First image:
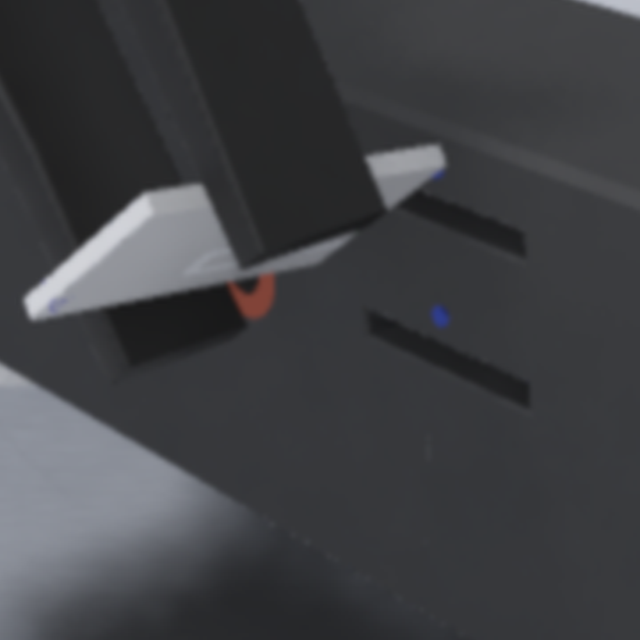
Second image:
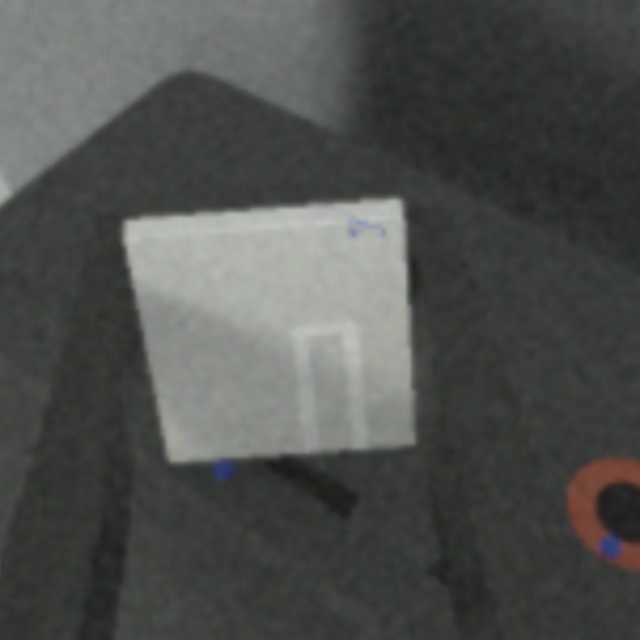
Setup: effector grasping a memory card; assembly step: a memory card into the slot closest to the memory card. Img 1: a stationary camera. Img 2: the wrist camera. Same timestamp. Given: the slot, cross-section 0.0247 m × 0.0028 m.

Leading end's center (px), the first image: (377, 205)
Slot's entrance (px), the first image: (437, 212)
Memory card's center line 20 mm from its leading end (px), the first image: (201, 237)
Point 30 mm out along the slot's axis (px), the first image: (170, 303)
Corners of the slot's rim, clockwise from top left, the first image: (358, 167), (522, 232), (523, 261), (359, 194)
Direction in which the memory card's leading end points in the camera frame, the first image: [0.73, -0.08, 0.68]
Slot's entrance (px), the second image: (251, 439)
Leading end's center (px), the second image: (291, 444)
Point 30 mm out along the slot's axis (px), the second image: (244, 209)
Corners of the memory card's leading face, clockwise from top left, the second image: (170, 443), (412, 426), (415, 446), (169, 463)
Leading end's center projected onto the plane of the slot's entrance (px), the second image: (291, 467)
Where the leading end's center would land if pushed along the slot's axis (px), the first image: (403, 197)
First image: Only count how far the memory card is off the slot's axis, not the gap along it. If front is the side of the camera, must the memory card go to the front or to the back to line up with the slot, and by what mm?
To the front, 4.6 mm.
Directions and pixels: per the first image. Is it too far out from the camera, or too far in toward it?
Too far out from the camera, 4.6 mm.
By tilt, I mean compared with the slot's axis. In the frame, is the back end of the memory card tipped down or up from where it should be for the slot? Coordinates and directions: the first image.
up
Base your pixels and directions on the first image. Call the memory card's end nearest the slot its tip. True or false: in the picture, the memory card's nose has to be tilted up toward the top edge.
True
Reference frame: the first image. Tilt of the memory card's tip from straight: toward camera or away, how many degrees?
Away, 3°
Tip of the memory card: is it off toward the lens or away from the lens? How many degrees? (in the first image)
Away from the lens, 3°
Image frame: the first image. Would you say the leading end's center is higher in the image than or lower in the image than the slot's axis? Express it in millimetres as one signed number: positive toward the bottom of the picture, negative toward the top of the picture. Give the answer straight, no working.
-2.5
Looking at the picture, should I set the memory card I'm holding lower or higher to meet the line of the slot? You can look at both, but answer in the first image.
lower
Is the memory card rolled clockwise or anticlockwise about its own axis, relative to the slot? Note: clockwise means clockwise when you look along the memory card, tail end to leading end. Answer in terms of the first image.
Anticlockwise
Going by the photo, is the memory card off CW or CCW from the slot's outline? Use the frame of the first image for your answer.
It's off 38° CCW.
